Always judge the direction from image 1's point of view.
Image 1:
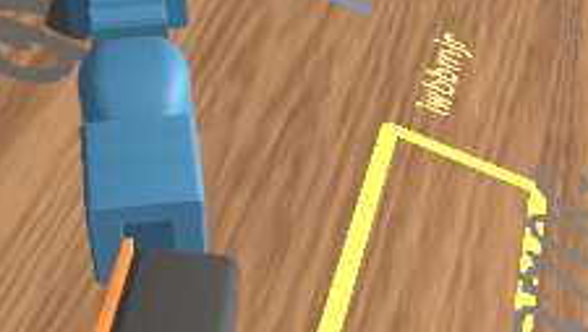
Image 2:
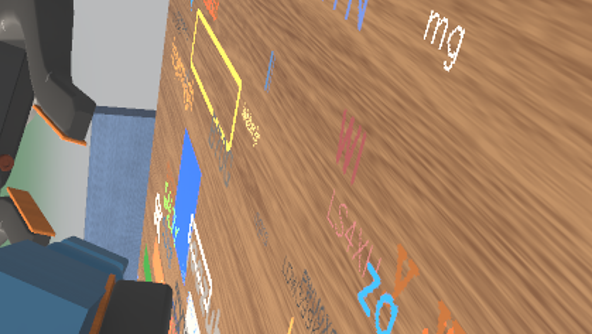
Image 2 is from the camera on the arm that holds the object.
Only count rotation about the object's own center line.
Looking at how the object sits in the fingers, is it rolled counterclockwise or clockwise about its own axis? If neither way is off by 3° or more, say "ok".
Counterclockwise
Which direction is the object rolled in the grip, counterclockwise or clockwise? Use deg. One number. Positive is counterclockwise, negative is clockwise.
+19
